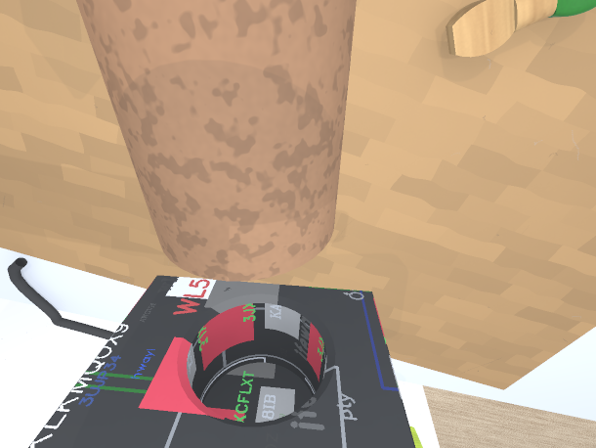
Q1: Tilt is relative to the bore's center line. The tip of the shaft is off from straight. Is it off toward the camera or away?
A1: away

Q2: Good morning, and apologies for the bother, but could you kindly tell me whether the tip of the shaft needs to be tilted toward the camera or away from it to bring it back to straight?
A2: Toward

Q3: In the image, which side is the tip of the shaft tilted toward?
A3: Right

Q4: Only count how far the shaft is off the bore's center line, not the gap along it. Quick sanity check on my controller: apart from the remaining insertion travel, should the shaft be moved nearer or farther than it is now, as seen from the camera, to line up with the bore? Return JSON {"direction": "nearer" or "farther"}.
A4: {"direction": "nearer"}

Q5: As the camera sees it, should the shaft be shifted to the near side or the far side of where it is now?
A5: the near side

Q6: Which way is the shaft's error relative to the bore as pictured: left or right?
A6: Left
